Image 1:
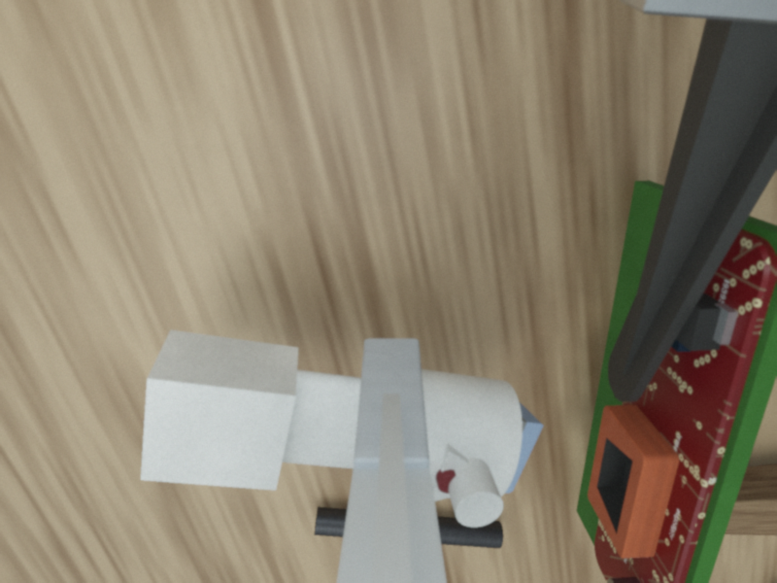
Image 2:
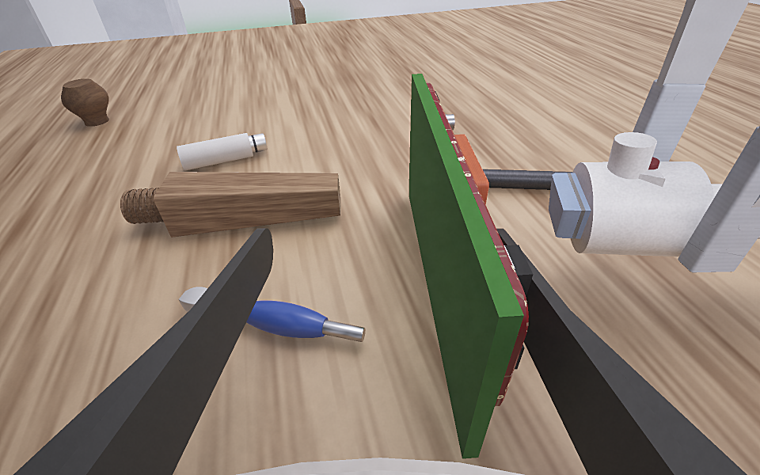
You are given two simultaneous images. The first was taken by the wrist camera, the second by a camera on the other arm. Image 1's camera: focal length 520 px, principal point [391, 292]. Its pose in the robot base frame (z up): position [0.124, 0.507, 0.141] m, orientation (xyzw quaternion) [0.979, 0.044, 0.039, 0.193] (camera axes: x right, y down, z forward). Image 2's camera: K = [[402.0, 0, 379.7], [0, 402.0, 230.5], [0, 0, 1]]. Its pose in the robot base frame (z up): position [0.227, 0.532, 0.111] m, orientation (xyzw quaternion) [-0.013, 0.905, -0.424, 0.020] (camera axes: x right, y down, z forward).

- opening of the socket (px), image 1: [612, 480]
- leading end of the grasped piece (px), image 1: [519, 442]
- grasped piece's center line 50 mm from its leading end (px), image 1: [336, 422]
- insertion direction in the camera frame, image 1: [1.00, -0.02, 0.05]
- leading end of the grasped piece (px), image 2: [554, 207]
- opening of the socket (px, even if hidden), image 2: [472, 184]
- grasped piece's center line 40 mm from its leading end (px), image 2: [688, 209]
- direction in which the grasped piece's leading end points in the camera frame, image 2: [-0.98, -0.03, 0.21]
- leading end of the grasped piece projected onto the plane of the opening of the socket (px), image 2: [478, 211]
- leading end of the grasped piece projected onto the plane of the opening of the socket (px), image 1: [613, 438]

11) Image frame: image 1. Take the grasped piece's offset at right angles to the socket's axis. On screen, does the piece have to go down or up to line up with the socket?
Down

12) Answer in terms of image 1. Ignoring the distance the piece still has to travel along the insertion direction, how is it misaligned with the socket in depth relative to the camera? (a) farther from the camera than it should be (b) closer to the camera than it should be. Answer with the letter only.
b

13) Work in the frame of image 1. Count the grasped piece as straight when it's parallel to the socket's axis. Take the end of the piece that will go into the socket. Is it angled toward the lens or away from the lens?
Away from the lens

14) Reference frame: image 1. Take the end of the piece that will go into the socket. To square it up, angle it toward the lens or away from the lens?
Toward the lens

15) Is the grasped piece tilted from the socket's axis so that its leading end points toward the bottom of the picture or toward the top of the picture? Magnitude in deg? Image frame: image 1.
down, 7 deg

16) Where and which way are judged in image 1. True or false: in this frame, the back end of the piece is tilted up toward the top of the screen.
True

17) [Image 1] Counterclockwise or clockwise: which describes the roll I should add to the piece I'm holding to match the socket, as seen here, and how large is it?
Counterclockwise, 4°.

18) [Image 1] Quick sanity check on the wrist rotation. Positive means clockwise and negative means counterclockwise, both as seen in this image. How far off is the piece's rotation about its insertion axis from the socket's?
4°
